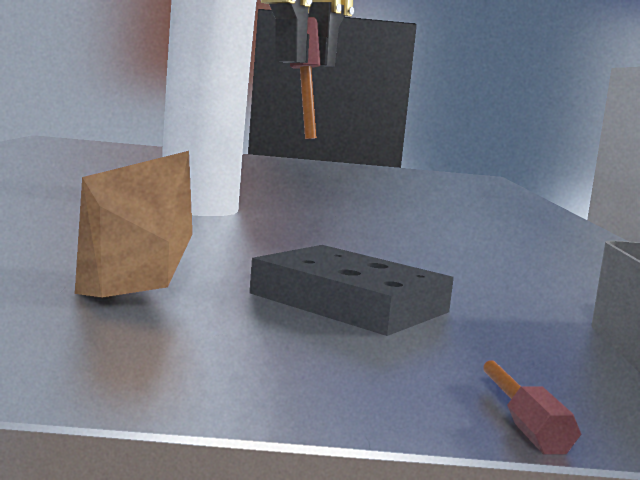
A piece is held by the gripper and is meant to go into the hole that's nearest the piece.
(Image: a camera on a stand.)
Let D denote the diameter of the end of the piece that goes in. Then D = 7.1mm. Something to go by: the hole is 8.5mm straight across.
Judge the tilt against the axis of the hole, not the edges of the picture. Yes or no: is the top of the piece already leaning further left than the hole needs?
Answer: yes

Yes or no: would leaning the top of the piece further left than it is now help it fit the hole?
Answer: no

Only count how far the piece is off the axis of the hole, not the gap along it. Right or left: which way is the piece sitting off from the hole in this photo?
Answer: left

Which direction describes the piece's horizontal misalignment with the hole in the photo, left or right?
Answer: Left

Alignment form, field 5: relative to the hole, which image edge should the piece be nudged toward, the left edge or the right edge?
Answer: Right edge

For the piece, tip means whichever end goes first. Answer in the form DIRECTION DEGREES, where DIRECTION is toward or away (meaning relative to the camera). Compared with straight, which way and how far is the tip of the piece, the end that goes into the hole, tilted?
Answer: toward 6

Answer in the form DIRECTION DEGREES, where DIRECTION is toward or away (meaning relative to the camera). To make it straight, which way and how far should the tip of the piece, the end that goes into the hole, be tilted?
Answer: away 6
